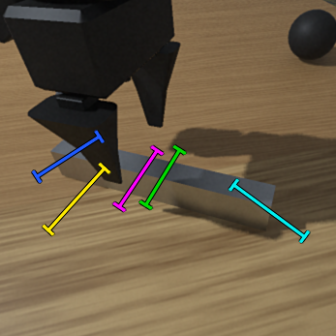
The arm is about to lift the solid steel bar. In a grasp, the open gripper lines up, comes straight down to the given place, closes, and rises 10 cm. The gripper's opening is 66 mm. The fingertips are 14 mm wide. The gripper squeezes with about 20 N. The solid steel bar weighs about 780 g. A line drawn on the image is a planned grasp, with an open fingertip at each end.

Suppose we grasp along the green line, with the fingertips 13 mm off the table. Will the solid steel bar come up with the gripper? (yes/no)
yes
